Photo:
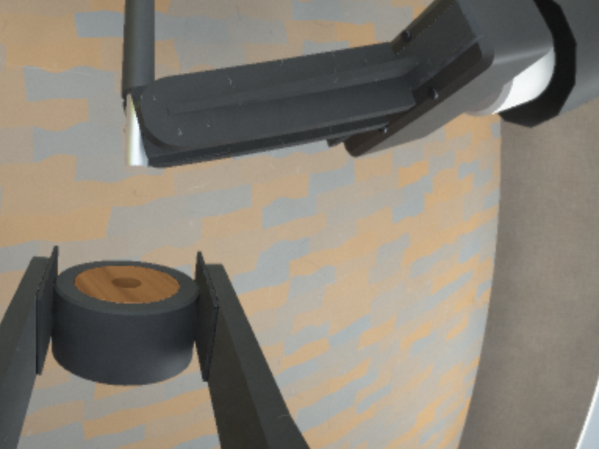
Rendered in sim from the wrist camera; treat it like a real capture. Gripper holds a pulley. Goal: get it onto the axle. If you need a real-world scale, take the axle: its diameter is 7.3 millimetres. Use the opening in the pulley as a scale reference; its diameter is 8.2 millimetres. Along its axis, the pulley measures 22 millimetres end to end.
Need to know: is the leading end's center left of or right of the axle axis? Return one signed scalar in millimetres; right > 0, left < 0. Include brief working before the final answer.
Leading end at (126, 282), axle at (135, 169)
Gap along the axis ≈ 34.9 mm
Pushed straight on, it lands at (131, 167)
Its miss has a component of 4.0 px left
Scale that way ≈ 3.35 px/mm
Offset = 4.0 / 3.35 = 1.2 mm
Answer: -1.2

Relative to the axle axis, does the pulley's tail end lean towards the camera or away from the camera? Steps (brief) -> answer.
If it were straight, the pulley would be seen about 81° from end-on
It's seen about 111° from end-on
Its tail end leans 111 - 81 = 30° away from the camera, so its leading end points towards the camera
Answer: Away

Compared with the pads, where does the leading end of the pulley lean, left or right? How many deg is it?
0°

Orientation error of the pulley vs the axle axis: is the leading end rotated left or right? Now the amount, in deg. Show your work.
Leading end at (126, 282)
20 mm back along its center line: (122, 345)
If it were straight, that would be at (123, 353)
The difference has a component of 1.4 px left
At about 3.67 px/mm, that's 1.4 / 3.67 = 0.4 mm
Its tail end leans asin(0.4 / 20) = 1° that way, so its leading end points right
Answer: 1° right

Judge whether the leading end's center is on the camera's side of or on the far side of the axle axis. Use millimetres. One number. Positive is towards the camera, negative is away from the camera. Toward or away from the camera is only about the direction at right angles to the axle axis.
1.6

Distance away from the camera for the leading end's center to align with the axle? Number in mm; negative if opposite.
1.6
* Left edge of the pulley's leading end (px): (54, 277)
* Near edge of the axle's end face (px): (135, 164)
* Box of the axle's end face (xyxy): [123, 164, 147, 173]
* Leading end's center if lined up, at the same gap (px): (131, 283)
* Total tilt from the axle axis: 31°
